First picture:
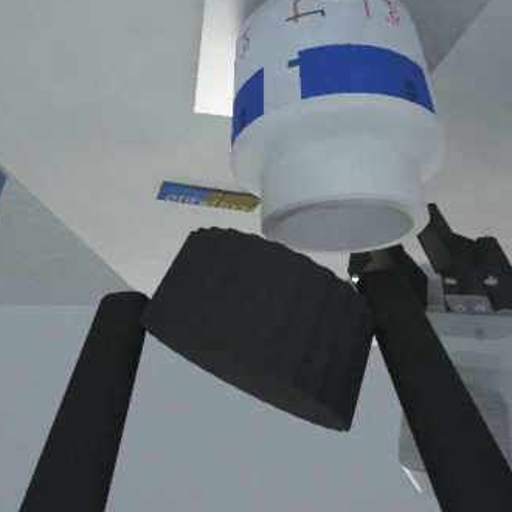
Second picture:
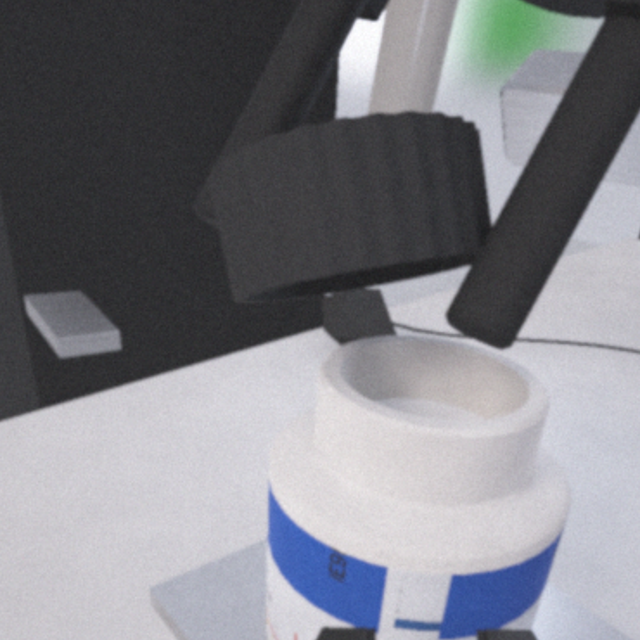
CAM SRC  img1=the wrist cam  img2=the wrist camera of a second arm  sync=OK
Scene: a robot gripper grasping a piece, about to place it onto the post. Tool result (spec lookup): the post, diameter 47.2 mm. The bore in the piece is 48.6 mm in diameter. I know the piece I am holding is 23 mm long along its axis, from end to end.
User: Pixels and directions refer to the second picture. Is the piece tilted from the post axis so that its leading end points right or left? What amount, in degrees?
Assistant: right, 17 deg
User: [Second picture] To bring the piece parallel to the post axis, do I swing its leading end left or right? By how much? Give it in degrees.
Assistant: left, 17 deg
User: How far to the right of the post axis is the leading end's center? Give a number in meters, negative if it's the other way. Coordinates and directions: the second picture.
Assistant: -0.0167
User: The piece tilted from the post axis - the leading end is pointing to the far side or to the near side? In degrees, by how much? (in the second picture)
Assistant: near side, 19 deg
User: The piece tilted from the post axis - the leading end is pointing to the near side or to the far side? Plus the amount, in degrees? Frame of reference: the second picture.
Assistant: near side, 19 deg
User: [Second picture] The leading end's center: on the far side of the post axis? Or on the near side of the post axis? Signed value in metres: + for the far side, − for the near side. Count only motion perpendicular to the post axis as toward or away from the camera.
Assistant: 0.0103
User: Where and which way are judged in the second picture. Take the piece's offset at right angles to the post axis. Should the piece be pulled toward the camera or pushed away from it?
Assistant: pulled
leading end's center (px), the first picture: (275, 285)
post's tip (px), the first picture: (343, 230)
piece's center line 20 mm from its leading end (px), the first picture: (243, 362)
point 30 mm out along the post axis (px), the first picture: (356, 348)
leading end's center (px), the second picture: (364, 280)
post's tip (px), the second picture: (434, 375)
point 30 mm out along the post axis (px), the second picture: (459, 222)
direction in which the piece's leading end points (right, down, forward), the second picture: [0.17, 0.97, 0.19]
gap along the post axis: 0.0147 m
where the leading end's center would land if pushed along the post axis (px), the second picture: (358, 347)
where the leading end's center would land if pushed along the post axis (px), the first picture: (274, 231)
